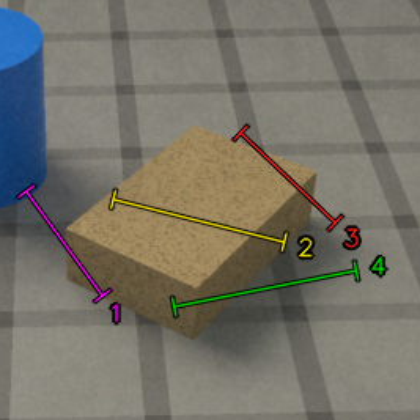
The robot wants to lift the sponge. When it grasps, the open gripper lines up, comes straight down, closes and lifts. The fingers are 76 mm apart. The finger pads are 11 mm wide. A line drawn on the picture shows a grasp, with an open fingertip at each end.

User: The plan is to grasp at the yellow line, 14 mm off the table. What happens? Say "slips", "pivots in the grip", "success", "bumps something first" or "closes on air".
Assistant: success
